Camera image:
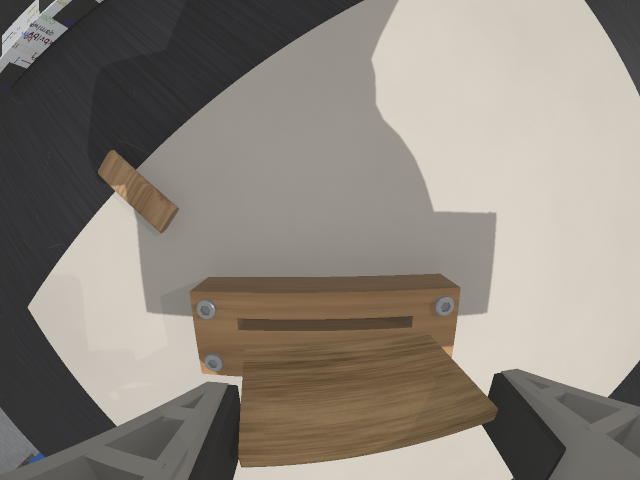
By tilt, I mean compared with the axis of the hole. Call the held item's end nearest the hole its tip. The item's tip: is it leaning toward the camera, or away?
toward

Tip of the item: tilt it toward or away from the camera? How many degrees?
Away, 7°

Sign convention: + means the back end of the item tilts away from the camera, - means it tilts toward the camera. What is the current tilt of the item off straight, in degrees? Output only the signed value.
+7

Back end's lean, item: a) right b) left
a

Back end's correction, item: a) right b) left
b

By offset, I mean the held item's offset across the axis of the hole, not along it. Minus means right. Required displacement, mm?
4 mm

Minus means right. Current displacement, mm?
-4 mm

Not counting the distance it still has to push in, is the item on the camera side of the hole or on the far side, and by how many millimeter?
On the far side, 4 mm.

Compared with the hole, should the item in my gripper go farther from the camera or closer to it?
It should go closer to the camera.

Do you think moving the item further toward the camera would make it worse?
No
